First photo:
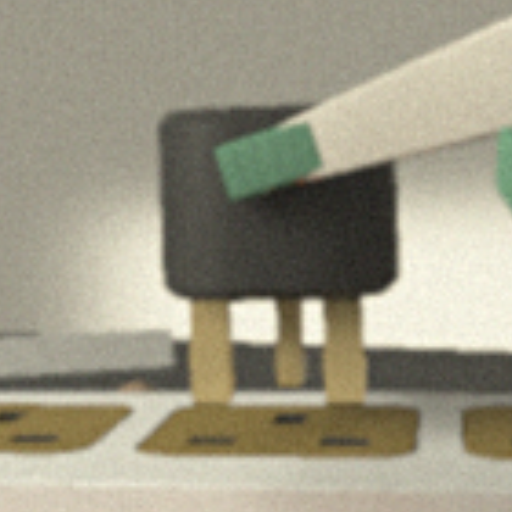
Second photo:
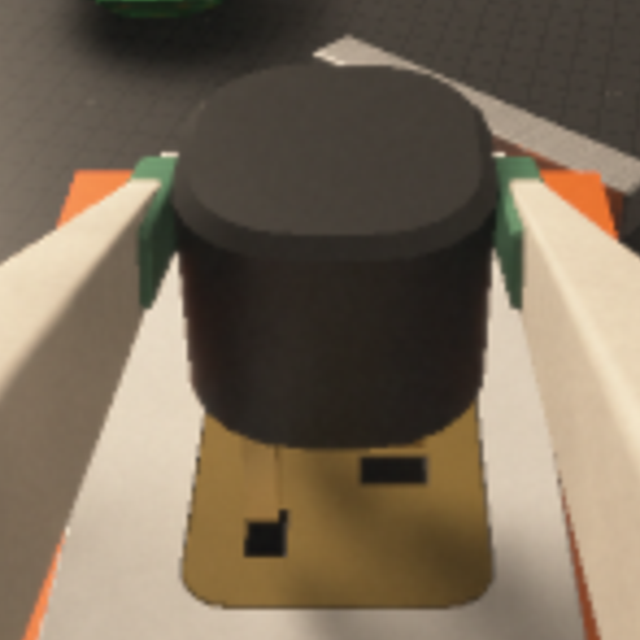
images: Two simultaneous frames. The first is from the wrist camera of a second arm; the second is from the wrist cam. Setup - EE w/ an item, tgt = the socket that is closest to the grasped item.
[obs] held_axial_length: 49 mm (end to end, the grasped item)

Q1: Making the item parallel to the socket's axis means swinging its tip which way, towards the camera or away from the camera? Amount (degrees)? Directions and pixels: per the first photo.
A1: 0°
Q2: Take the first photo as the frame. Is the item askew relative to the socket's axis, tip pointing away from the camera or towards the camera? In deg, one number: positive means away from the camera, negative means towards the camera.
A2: 0
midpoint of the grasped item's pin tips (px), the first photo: [286, 392]
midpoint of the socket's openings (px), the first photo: [284, 428]
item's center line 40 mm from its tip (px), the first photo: [278, 159]
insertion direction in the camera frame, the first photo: [0.03, 1.00, -0.03]
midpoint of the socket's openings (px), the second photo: [340, 469]
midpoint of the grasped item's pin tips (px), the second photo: [339, 440]
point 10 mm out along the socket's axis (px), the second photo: [339, 417]
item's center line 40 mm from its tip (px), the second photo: [336, 201]
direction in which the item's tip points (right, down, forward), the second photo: [0.00, 0.84, 0.55]
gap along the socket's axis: 6.2 mm
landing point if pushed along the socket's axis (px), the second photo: [340, 471]
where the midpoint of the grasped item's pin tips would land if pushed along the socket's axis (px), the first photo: [287, 428]
